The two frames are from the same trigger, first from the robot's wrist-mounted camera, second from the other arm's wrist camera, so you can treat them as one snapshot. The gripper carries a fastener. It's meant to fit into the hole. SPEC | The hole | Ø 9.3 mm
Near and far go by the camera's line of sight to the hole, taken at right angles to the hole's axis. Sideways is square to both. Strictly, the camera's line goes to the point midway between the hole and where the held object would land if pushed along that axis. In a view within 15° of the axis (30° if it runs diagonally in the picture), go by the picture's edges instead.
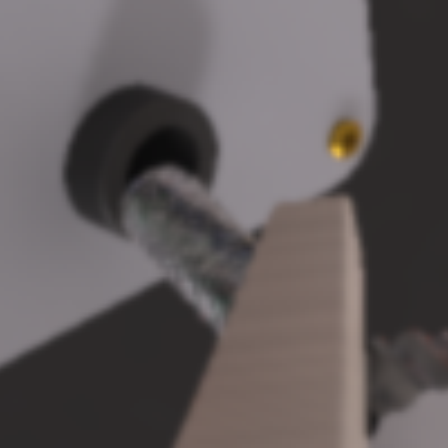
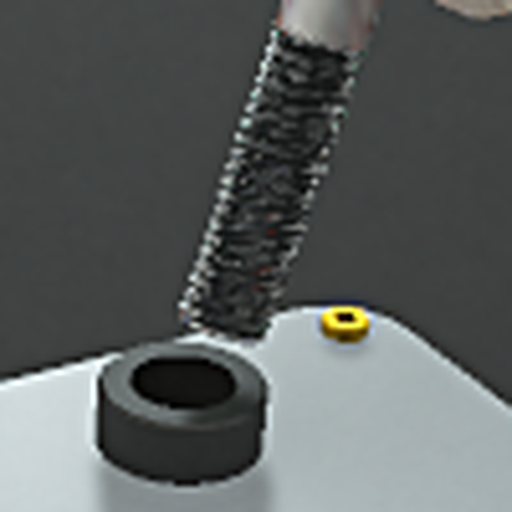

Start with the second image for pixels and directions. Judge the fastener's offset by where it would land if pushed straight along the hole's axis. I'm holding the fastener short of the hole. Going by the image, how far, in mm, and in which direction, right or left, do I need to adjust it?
3.0 mm, left
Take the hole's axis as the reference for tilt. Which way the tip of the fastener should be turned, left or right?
It should be turned to the right.
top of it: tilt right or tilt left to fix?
left
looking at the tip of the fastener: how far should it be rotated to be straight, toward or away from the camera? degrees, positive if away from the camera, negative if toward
+11°
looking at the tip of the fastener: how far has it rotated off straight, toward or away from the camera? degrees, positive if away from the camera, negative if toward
-11°
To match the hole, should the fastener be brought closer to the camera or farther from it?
Closer
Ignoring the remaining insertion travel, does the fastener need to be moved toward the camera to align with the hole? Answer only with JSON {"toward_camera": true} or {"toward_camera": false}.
{"toward_camera": true}
